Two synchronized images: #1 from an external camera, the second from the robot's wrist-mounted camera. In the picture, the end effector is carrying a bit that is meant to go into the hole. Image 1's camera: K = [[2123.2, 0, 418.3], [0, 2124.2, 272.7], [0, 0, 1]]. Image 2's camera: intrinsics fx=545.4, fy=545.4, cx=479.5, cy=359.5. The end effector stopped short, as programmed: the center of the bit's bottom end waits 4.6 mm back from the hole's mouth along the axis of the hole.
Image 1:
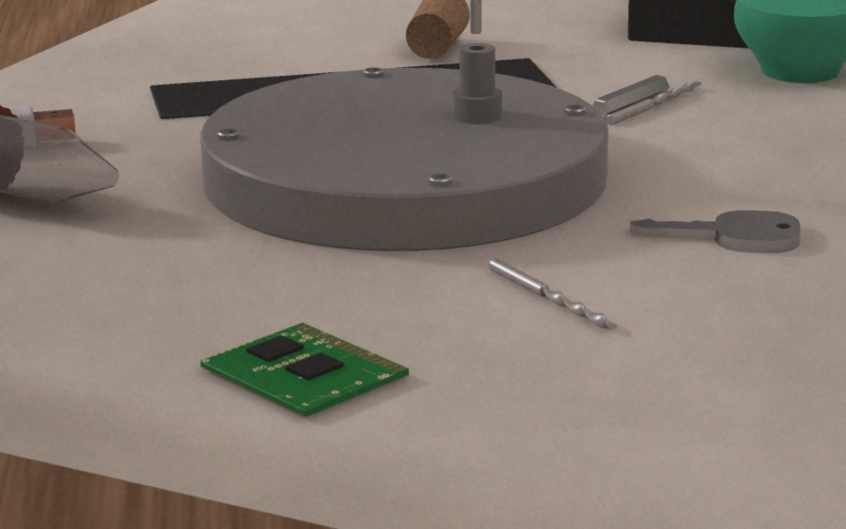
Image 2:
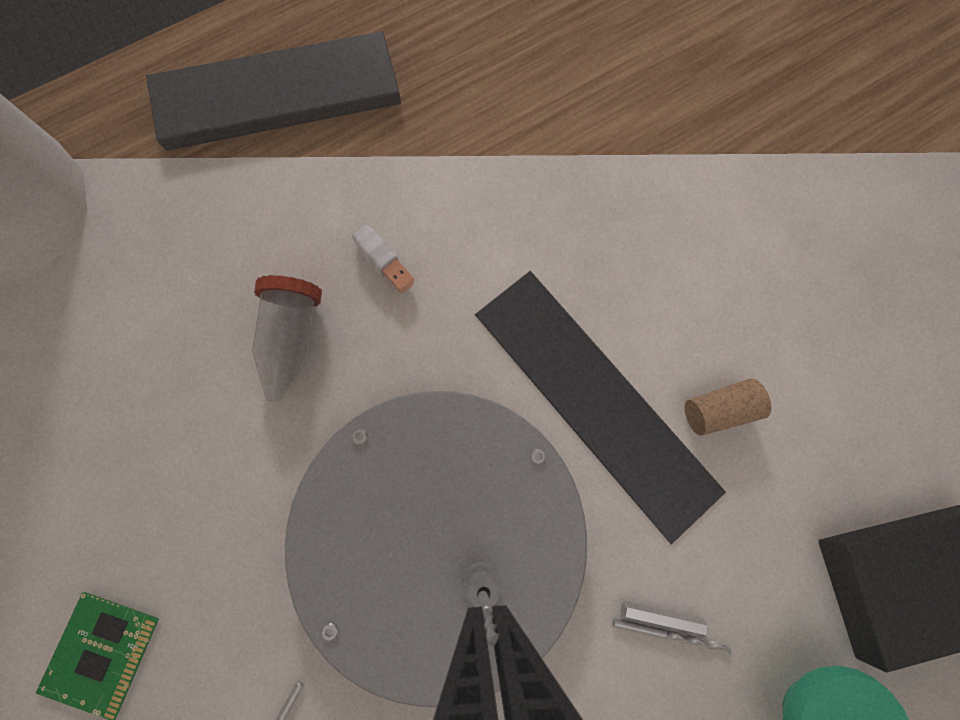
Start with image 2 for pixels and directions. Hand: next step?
Shift the bit 0.6 mm right. Then guide it straight in.
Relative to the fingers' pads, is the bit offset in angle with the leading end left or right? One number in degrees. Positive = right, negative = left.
0
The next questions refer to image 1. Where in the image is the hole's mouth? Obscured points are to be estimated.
(477, 48)
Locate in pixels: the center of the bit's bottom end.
(475, 32)
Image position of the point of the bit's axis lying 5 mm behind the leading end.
(475, 15)
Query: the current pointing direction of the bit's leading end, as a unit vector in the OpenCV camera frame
[0.01, 0.93, 0.38]
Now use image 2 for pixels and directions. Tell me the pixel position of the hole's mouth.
(483, 593)
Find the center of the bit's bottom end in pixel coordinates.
(482, 596)
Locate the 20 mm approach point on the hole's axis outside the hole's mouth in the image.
(487, 608)
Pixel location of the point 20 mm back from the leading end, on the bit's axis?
(486, 611)
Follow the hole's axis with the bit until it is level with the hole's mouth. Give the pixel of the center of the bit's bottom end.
(482, 593)
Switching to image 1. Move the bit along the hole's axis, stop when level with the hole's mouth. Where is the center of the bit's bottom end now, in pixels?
(475, 48)
